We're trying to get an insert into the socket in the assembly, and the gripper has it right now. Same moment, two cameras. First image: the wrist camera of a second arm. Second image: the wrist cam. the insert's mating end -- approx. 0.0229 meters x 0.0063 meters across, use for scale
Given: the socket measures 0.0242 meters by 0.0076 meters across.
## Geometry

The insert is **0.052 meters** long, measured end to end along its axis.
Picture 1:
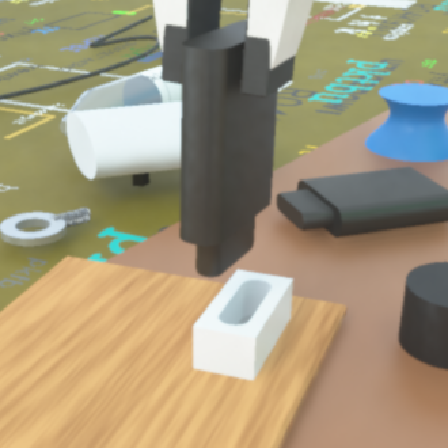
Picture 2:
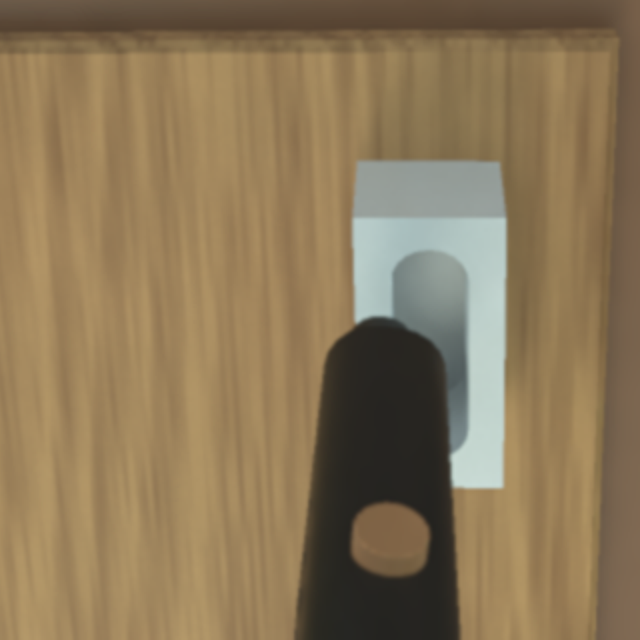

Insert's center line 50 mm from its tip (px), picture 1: (234, 41)
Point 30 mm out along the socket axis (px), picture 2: (434, 592)
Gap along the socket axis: 0.010 m
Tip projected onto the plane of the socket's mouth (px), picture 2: (374, 351)
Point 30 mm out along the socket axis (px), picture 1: (250, 182)
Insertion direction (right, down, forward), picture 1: [0.00, 0.88, 0.48]
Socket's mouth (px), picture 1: (245, 301)

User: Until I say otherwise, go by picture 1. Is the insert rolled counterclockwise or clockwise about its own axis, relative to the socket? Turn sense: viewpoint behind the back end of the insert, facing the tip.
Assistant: Clockwise

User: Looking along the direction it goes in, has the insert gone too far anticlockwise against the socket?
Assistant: No
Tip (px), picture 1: (225, 258)

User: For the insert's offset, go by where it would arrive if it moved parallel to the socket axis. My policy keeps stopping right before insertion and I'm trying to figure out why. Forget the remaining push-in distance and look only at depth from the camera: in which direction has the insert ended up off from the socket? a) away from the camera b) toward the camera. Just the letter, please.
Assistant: a
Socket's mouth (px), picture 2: (430, 357)
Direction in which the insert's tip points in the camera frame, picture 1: [-0.02, 0.88, 0.48]
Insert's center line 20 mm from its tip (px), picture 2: (366, 582)
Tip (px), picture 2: (371, 417)
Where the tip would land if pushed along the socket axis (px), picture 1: (224, 296)

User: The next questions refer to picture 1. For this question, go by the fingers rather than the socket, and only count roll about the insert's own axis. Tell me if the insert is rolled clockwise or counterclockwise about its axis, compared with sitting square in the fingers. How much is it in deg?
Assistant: Clockwise, 6°

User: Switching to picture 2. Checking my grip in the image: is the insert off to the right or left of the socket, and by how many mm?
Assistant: Left, 6 mm

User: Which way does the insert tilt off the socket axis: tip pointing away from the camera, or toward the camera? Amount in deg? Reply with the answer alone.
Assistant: Away, 1°
